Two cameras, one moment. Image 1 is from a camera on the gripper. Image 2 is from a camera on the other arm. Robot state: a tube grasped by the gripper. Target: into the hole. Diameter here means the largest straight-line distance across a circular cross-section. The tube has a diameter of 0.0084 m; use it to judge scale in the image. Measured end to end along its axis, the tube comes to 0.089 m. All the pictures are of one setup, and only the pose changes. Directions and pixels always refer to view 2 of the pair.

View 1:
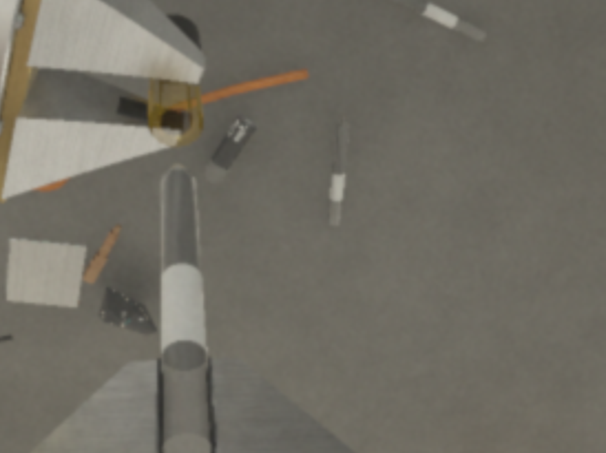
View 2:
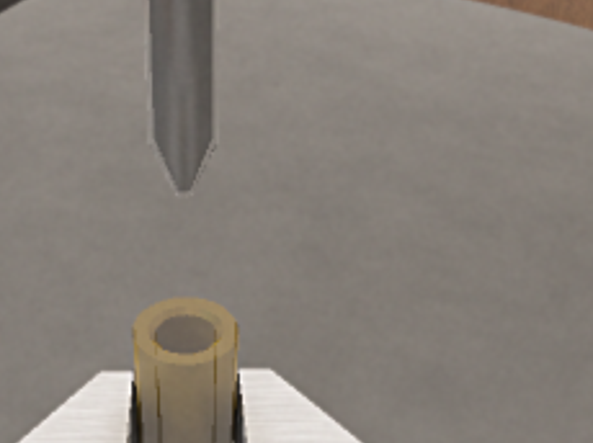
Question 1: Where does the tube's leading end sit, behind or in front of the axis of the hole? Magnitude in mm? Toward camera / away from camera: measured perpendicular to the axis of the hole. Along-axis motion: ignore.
0.0 mm

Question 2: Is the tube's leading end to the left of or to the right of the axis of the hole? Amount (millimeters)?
0.0 mm

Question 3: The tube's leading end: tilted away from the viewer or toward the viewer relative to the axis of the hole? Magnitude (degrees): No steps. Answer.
0°
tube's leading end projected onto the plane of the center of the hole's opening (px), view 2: x=185, y=329

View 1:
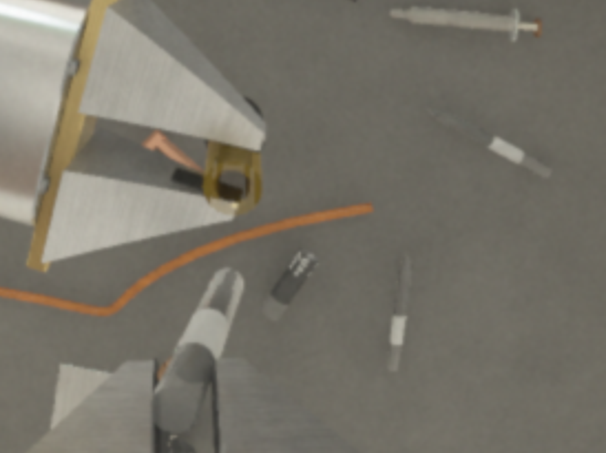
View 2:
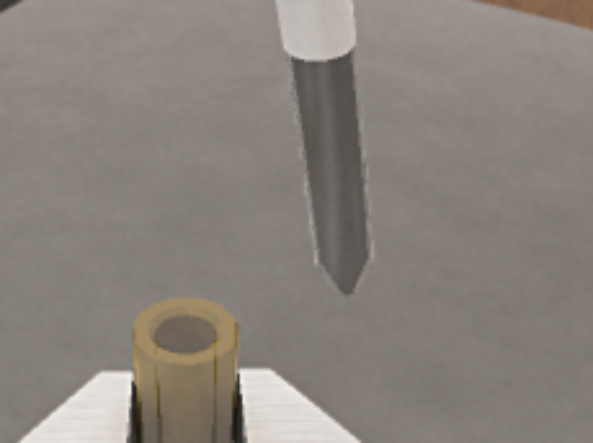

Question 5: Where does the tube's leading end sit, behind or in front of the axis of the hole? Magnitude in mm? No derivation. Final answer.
10.4 mm behind

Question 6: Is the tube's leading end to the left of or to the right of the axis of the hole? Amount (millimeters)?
23.1 mm right

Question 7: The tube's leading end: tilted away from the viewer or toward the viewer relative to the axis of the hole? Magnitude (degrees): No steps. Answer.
10° away
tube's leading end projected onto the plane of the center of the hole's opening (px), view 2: x=347, y=296

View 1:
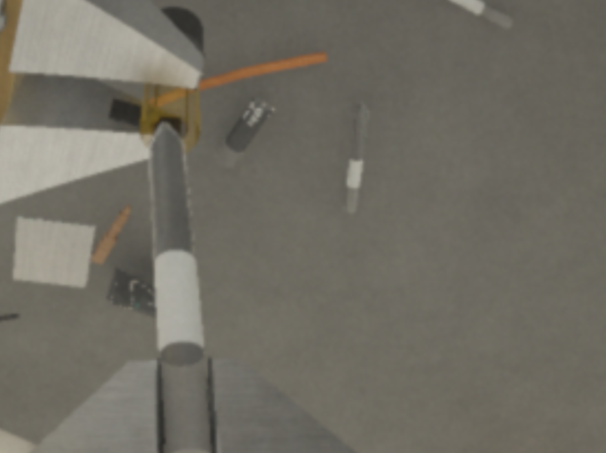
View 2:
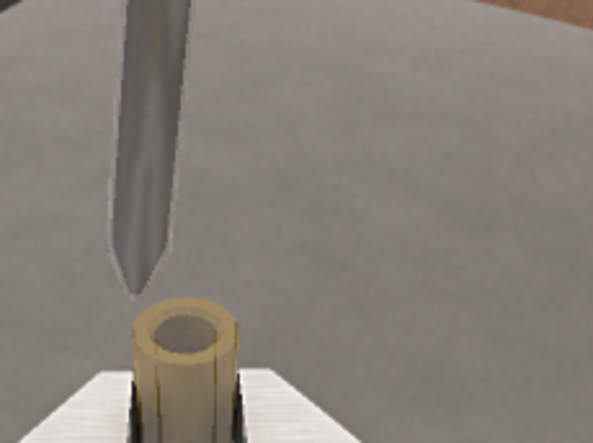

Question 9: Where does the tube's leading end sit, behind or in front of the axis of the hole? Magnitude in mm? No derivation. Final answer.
2.8 mm in front

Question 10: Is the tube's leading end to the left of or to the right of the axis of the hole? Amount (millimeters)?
6.8 mm left

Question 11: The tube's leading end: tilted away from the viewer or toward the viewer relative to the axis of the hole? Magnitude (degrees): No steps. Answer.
6° toward
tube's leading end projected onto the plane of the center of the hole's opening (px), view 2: x=137, y=343
